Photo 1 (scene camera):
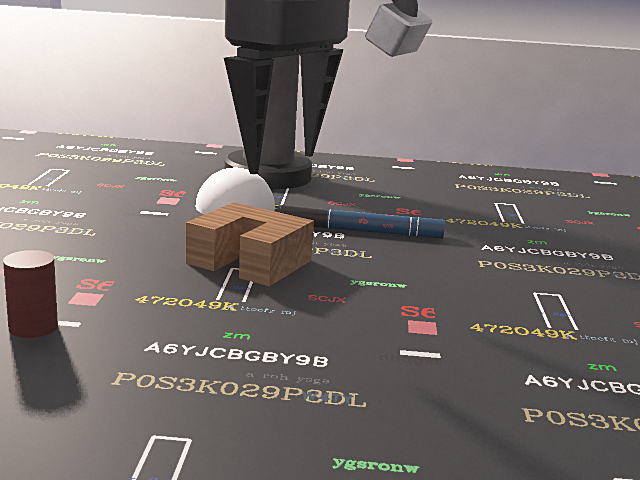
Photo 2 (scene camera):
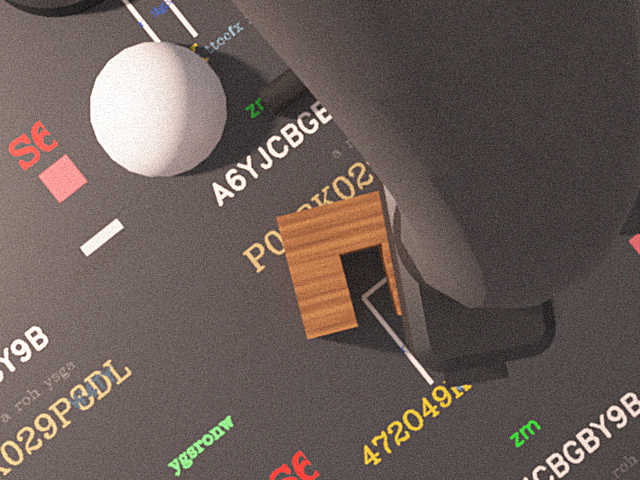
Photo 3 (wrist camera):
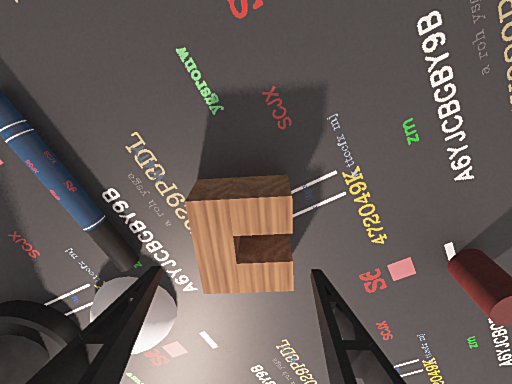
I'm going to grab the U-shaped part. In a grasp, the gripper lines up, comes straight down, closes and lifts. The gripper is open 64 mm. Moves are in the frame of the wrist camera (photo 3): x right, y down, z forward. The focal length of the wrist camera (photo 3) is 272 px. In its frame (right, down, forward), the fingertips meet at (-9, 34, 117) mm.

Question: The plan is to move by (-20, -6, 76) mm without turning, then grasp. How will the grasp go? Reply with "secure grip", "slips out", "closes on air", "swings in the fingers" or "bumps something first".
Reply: secure grip

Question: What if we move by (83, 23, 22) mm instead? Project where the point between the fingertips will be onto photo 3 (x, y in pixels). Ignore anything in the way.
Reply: (402, 303)

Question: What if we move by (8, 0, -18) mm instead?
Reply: (254, 286)

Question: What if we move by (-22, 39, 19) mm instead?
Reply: (194, 337)

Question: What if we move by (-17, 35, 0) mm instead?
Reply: (196, 351)

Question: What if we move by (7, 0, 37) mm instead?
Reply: (253, 252)

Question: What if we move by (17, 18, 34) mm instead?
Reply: (271, 285)

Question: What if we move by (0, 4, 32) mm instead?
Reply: (240, 261)
